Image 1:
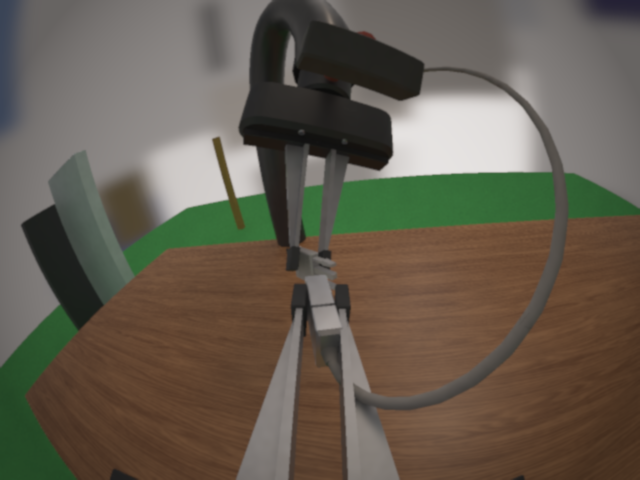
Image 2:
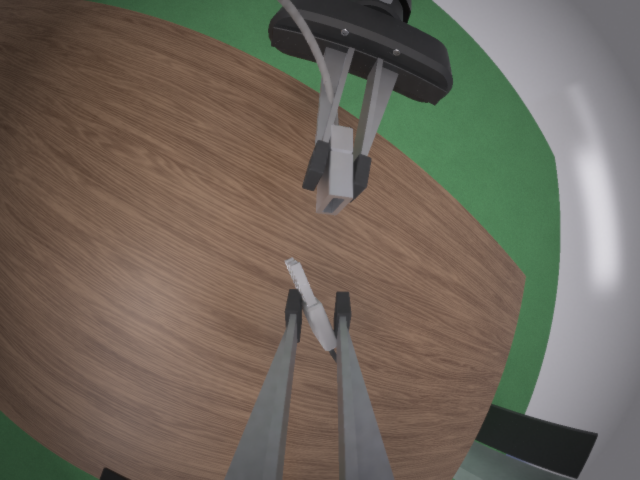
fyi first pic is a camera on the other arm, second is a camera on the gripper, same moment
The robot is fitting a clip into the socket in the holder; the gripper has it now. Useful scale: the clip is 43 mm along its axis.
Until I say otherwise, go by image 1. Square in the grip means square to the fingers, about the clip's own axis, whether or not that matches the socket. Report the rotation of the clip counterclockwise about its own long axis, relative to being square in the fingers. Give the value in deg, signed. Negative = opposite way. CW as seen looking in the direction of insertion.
-19
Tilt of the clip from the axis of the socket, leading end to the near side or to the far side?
Near side
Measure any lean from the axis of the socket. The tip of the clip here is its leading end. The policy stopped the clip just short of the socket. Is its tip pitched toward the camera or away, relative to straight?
Its tip is pitched toward the camera.
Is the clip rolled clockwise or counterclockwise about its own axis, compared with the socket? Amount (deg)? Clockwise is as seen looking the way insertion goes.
Clockwise, 2°
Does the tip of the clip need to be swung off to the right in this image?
No.
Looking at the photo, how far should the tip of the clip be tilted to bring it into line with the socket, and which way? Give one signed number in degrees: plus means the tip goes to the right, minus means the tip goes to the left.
-31°
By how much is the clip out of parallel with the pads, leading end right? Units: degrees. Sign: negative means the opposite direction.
+24
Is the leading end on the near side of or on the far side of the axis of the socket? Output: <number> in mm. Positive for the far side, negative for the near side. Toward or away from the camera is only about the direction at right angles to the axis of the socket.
+11.8
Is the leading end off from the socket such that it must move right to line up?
No
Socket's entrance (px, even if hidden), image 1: (315, 295)
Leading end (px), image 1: (334, 276)
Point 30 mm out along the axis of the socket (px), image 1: (308, 263)
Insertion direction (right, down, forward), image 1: [0.17, 0.49, -0.86]
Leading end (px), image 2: (291, 261)
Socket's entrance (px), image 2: (332, 206)
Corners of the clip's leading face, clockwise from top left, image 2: (284, 260), (292, 257), (300, 262), (290, 266)
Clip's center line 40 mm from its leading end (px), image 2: (323, 334)
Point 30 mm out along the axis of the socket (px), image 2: (330, 273)
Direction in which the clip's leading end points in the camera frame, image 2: [-0.36, -0.92, -0.18]
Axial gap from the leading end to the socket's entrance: 25.1 mm
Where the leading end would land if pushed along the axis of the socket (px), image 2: (295, 207)
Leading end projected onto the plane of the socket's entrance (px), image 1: (344, 303)
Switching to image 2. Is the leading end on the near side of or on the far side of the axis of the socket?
Far side
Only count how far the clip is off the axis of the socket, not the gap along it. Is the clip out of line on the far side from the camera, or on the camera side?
On the far side from the camera, 5.3 mm.
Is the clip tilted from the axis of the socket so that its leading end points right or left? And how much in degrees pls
Left, 25°
